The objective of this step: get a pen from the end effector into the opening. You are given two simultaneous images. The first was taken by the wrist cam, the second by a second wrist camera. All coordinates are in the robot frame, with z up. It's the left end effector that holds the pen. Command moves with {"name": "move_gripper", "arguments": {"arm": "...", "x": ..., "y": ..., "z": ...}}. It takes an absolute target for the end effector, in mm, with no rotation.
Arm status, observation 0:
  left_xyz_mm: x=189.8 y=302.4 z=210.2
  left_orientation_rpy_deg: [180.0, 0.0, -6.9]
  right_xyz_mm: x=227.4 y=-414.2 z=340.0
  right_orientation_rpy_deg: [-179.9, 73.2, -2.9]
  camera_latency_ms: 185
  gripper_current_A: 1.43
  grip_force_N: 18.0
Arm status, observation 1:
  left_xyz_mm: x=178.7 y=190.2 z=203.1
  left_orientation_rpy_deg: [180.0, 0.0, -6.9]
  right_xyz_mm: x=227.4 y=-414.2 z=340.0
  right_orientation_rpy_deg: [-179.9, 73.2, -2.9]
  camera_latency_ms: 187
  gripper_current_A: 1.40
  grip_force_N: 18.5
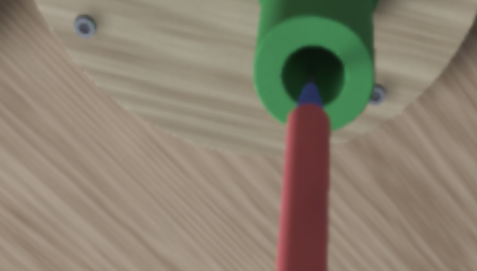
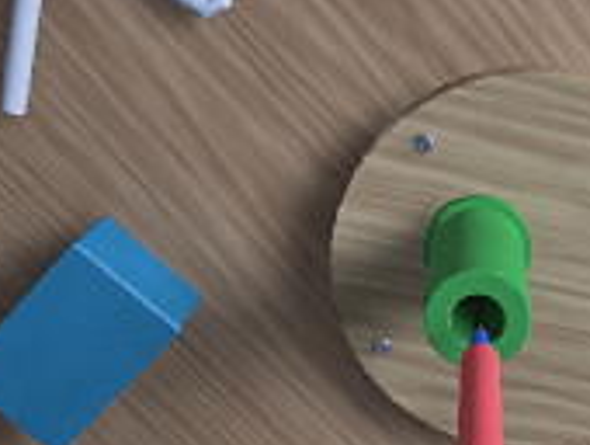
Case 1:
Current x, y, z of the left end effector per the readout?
x=178.7 y=190.2 z=203.1
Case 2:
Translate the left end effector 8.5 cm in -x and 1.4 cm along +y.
{"name": "move_gripper", "arguments": {"arm": "left", "x": 93.7, "y": 204.2, "z": 203.1}}
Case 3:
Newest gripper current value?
1.40 A
